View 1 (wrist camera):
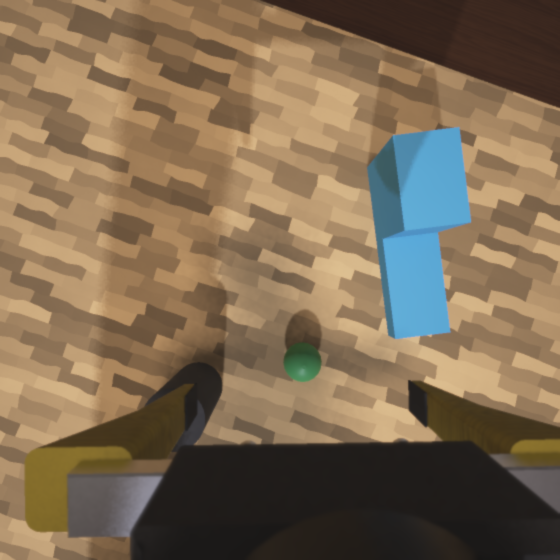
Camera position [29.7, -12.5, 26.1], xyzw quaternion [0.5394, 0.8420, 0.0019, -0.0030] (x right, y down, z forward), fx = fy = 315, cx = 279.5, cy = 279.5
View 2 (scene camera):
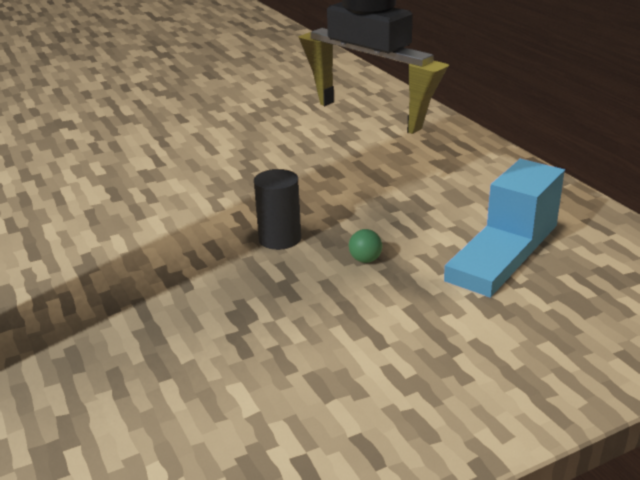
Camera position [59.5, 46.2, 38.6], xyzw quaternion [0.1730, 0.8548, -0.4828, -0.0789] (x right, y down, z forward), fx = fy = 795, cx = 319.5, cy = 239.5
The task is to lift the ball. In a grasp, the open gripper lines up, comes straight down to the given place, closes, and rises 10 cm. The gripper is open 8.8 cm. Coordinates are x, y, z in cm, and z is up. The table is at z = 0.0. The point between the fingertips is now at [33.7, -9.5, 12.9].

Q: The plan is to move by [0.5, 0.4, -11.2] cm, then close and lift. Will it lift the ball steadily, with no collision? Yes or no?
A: Yes

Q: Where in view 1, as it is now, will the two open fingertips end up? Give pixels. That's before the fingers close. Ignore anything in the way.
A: [235, 352] and [349, 350]

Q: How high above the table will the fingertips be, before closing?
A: 1.7 cm
